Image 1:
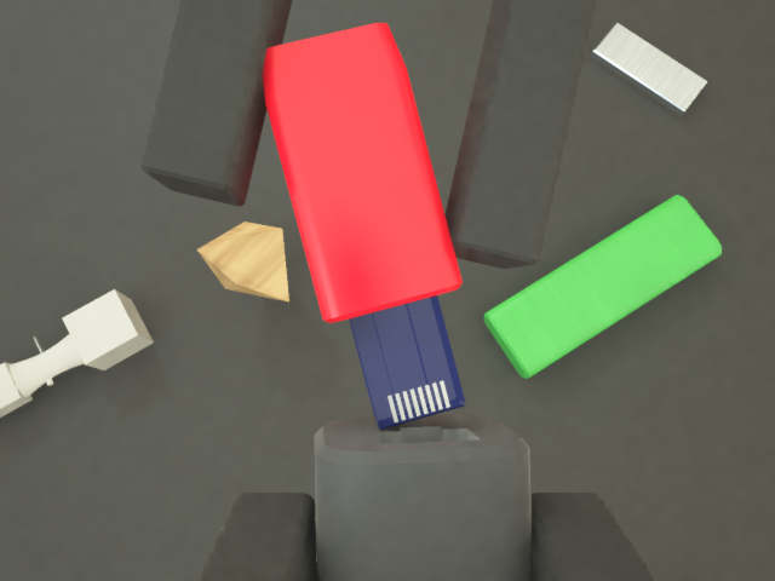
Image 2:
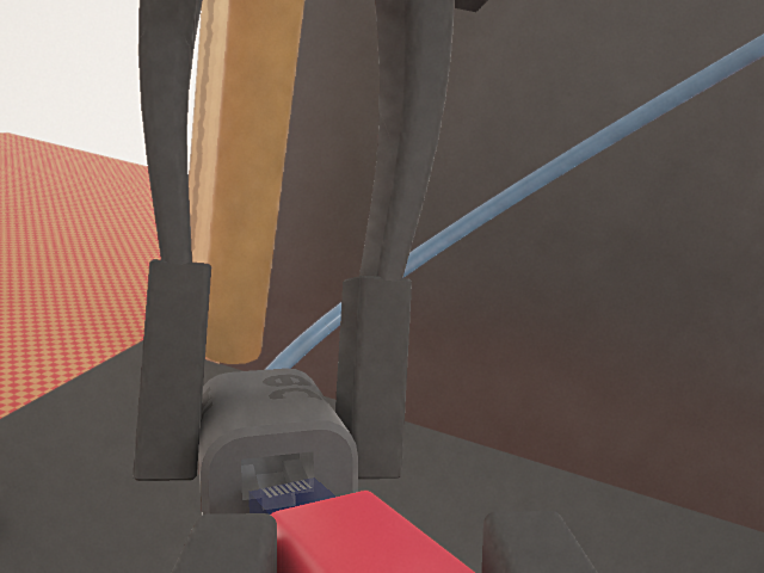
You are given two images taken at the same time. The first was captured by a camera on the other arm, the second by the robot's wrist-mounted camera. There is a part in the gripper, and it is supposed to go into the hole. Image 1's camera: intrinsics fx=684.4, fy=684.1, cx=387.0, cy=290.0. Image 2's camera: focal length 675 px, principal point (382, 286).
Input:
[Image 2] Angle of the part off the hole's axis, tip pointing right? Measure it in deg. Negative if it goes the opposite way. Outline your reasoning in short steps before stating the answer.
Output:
Tip at (282, 502)
20 mm back along its center line: (334, 557)
If it were straight, that would be at (302, 564)
The difference has a component of 33.4 px right
At about 7.28 px/mm, that's 33.4 / 7.28 = 4.6 mm
Its tail end leans asin(4.6 / 20) = 13° that way, so its tip points left
So: -13
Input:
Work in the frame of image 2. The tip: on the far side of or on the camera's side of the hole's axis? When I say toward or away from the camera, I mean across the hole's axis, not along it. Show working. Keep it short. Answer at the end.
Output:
Image 2: tip at (282, 502), hole at (278, 475)
Image 1: tip at (419, 413), hole at (426, 435)
Let g be the gap along the axis, d the offset away from image 2's camera, and s the offset to the right in image 2
s ≈ -0.8 mm
In image 2 it looks 4.3 mm out along the axis: 0.41 g + 0.91 d + 0.01 s = 4.3
In image 1 it looks 2.9 mm out along the axis: 0.98 g + 0.18 d - 0.09 s = 2.9
Solving: g = 2.2 mm, d = 3.7 mm
So: Far side
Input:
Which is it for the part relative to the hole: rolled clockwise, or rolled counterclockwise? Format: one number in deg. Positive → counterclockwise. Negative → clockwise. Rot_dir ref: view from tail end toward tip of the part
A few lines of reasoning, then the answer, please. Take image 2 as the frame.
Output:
Across its tip, its midline runs from (248, 510) to (313, 495)
Matched to the hole, that would run from (248, 510) to (313, 494)
So it's rolled about 1° clockwise
So: -1
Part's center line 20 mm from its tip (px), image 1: (381, 268)
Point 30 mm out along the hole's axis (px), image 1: (422, 201)
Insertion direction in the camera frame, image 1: [0.02, 1.00, 0.00]
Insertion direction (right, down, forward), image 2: [-0.28, -0.13, 0.95]
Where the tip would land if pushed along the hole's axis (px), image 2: (280, 496)
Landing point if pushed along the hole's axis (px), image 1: (420, 430)
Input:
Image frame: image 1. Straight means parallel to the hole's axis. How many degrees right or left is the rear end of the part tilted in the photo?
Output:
14° left.
